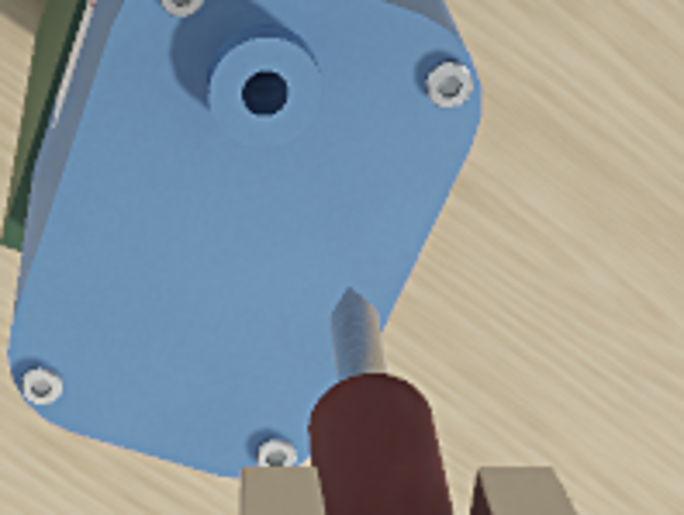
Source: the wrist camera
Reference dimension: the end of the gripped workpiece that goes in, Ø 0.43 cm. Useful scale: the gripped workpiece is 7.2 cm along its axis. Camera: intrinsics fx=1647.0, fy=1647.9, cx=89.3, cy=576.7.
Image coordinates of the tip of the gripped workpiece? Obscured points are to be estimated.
(349, 289)

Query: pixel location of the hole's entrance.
(265, 93)

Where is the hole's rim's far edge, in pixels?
(269, 115)

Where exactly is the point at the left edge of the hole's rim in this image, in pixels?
(242, 99)

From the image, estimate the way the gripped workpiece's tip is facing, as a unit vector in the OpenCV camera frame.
[0.06, -0.57, 0.82]

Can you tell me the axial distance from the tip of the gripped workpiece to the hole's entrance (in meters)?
0.0276

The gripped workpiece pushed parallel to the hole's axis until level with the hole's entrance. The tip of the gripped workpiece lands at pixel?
(323, 173)

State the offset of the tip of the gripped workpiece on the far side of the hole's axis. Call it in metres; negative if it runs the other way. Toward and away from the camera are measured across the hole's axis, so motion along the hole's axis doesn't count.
0.0099

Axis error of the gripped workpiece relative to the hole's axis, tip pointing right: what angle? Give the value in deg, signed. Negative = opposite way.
2

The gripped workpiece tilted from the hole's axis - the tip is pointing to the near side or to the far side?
far side

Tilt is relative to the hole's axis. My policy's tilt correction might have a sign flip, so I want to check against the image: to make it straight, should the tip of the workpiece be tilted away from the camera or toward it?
The tip should be tilted toward the camera.
